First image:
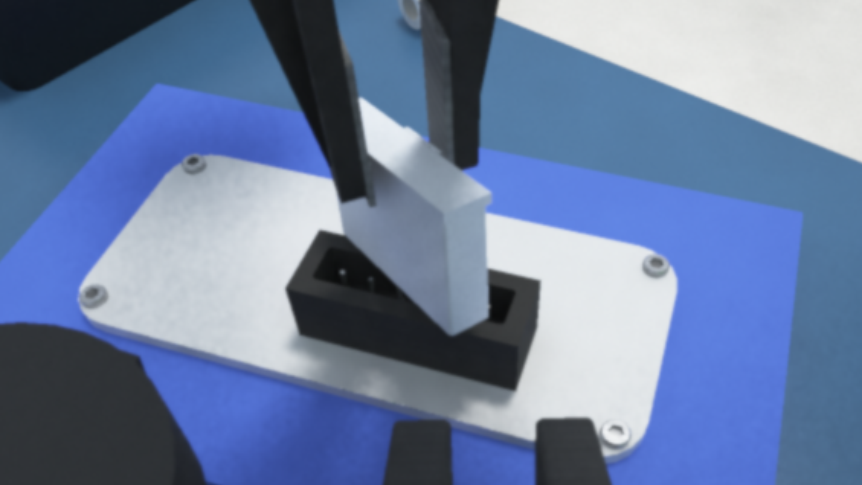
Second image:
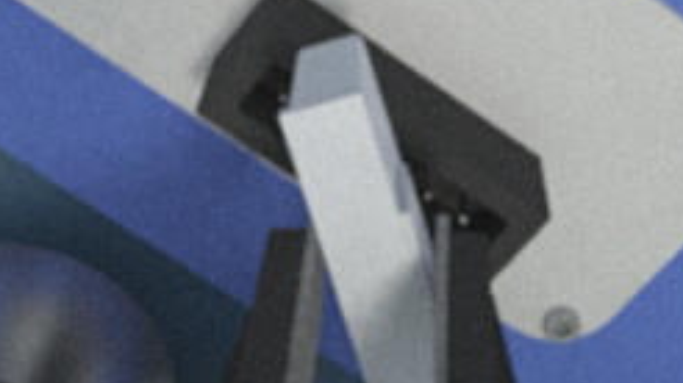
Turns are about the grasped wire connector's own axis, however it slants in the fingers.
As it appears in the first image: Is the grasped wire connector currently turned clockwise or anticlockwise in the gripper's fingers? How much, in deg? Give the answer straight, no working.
anticlockwise, 17°
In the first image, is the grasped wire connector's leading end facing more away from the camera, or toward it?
away
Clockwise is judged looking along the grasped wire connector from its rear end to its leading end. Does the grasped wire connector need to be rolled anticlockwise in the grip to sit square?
no
